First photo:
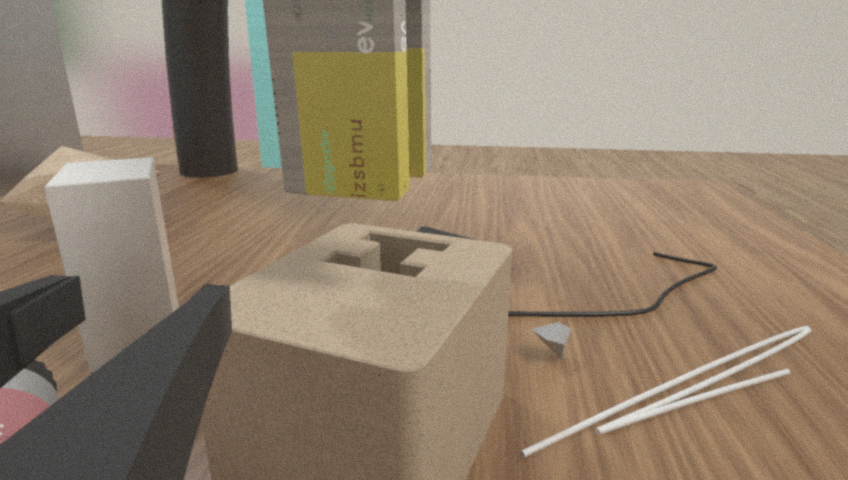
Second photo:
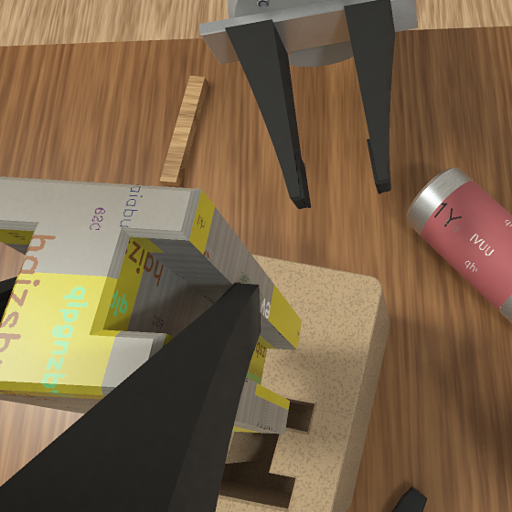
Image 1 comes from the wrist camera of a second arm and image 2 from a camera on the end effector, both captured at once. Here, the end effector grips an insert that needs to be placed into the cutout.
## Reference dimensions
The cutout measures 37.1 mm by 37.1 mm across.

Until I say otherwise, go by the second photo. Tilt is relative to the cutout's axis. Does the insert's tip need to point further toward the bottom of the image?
No
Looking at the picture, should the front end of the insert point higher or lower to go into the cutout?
higher
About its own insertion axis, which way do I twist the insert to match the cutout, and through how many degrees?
Clockwise, through 7 degrees.
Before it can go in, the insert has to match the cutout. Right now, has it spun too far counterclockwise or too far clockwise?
counterclockwise
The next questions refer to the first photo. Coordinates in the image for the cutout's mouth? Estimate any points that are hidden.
(389, 250)
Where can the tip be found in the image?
(363, 182)
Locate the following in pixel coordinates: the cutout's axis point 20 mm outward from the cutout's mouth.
(388, 200)
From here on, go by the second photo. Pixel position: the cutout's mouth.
(252, 445)
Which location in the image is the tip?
(238, 372)
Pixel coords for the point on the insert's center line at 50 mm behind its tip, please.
(178, 339)
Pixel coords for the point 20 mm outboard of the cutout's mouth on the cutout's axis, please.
(235, 445)
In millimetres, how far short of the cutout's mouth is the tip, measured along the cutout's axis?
32 mm
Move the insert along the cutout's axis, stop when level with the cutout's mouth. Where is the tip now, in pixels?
(264, 382)
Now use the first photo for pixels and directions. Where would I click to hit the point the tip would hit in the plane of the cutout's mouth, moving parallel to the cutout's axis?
(366, 272)
